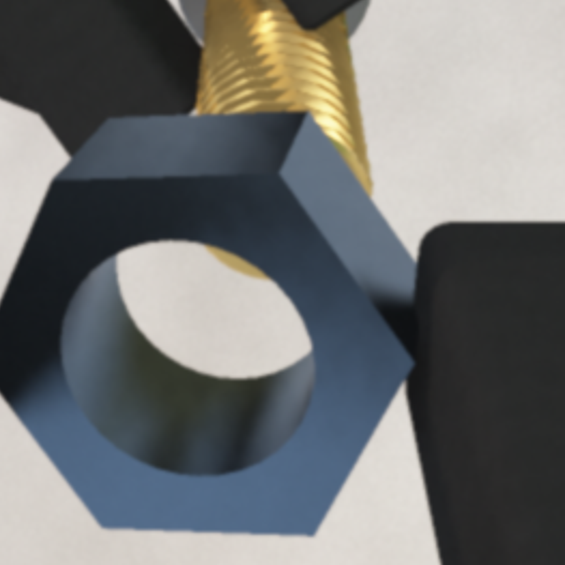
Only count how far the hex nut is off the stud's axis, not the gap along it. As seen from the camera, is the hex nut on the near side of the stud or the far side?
near
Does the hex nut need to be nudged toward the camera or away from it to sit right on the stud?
Away from it
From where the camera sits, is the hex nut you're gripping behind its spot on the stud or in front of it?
In front
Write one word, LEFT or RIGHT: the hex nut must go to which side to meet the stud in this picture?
RIGHT
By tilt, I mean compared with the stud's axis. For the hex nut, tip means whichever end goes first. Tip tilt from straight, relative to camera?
9° away from the camera.
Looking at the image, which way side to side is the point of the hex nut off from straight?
Right
